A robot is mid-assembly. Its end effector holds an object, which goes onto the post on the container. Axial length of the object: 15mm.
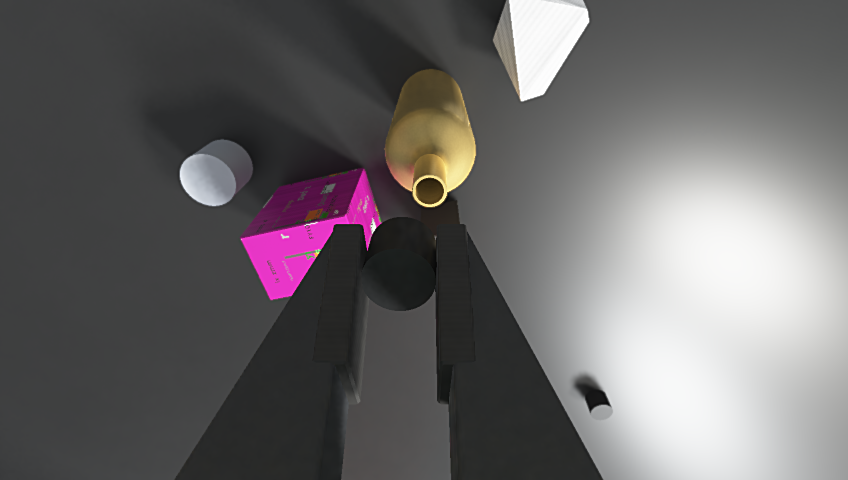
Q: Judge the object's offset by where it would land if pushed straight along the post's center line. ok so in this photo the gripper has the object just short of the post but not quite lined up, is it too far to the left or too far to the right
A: too far to the left

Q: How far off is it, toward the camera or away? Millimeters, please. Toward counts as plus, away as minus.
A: -2.1 mm

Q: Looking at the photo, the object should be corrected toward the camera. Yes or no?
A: Yes

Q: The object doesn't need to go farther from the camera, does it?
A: No, it doesn't.
